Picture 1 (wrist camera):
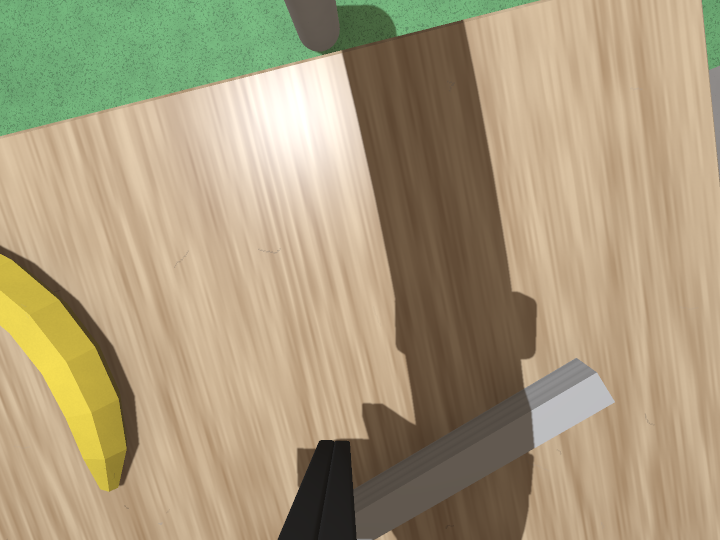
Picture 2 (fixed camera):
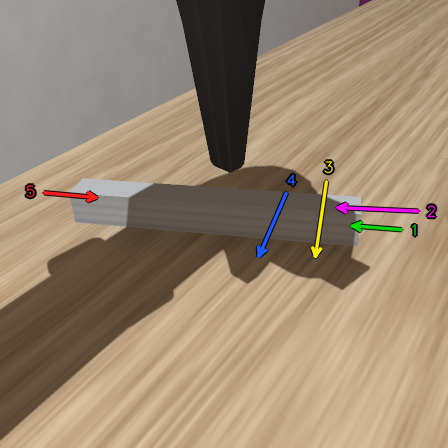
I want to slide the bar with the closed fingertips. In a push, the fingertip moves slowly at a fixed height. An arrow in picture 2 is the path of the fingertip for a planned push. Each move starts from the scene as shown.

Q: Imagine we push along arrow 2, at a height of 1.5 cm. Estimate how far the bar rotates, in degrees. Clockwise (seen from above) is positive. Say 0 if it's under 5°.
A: 0

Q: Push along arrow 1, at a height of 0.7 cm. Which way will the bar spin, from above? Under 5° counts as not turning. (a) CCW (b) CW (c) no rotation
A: c

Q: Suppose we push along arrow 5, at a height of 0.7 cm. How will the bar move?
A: It slides along with almost no turn.
